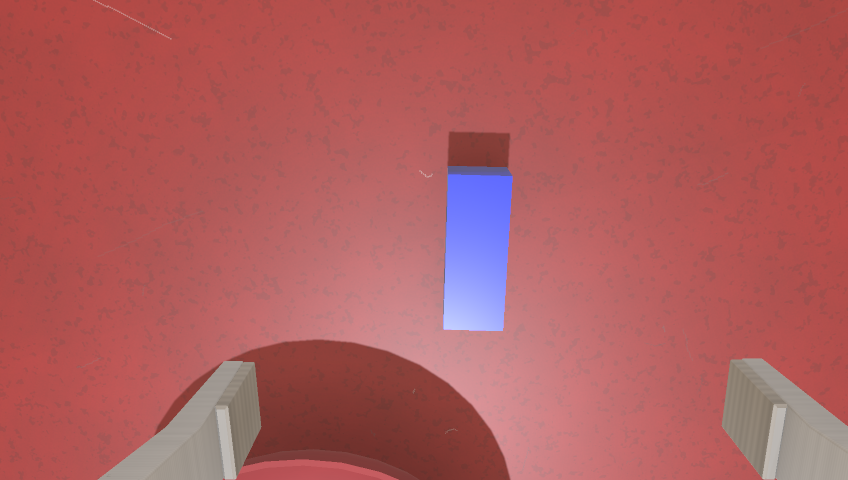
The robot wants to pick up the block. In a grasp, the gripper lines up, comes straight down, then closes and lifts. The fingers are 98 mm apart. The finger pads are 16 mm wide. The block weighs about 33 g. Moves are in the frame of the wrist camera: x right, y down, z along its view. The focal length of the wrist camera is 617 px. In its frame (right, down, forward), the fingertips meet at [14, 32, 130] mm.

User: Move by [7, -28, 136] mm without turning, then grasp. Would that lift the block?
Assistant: Yes.

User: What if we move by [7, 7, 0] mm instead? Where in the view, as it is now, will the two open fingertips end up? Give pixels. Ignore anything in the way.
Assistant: [292, 429] and [759, 428]

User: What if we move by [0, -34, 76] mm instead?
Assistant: [319, 237] and [613, 234]

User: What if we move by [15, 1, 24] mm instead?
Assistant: [344, 373] and [739, 371]

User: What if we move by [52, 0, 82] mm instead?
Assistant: [474, 335] and [761, 333]
